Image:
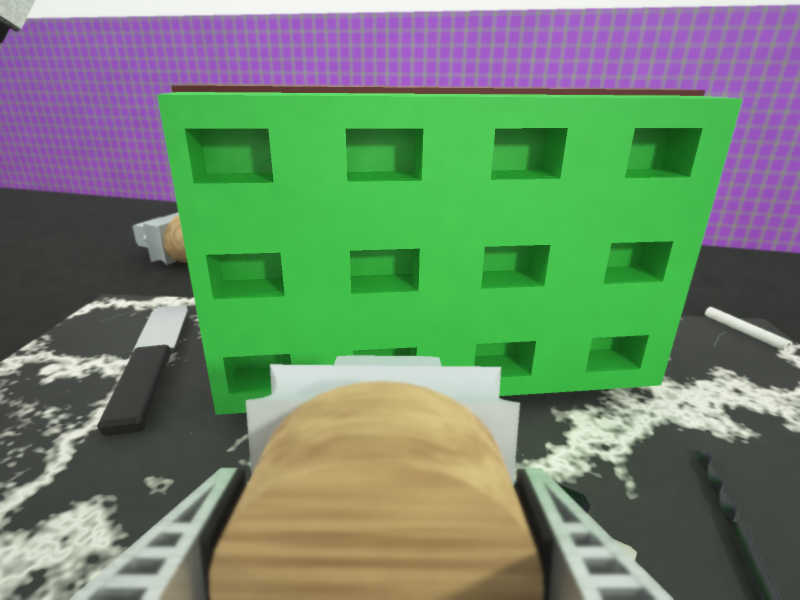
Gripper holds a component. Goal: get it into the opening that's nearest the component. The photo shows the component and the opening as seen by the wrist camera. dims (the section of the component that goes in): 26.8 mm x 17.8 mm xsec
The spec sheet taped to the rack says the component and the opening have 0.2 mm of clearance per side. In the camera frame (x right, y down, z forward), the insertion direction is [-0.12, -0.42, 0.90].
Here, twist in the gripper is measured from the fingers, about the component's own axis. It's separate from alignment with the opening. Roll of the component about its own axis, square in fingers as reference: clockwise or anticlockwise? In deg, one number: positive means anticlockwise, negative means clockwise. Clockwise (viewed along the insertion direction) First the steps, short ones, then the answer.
Across its leading end, its midline runs from (349, 379) to (427, 380)
Square in the fingers, that would run from (349, 380) to (427, 380)
So it's rolled about 1° clockwise
Answer: -1
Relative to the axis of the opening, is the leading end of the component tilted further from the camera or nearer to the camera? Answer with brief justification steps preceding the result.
If it were straight, the component would be seen about 35° from end-on
It's seen about 24° from end-on
Its rear end leans 35 - 24 = 11° nearer to the camera, so its leading end points further from the camera
Answer: further
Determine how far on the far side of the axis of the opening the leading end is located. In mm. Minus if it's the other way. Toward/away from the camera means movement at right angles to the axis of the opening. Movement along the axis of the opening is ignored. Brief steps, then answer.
Leading end at (388, 380), opening at (385, 271)
Gap along the axis ≈ 66.5 mm
Pushed straight in, it lands at (371, 285)
Its miss has a component of 11.1 px further from the camera
Scale that way ≈ 2.32 px/mm
Offset = 11.1 / 2.32 = 4.8 mm
Answer: 4.8
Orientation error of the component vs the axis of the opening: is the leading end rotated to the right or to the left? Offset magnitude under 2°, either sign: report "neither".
right
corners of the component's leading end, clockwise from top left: (349, 355), (427, 356), (426, 403), (350, 403)
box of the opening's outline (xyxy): [349, 248, 419, 293]
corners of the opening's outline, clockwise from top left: (349, 250), (419, 248), (418, 291), (351, 293)
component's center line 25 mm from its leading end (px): (385, 424)
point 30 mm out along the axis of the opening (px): (393, 303)
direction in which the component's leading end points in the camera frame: [0.00, -0.25, 0.97]
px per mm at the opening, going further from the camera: 2.3
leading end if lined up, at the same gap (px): (407, 360)
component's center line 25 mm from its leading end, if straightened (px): (399, 441)
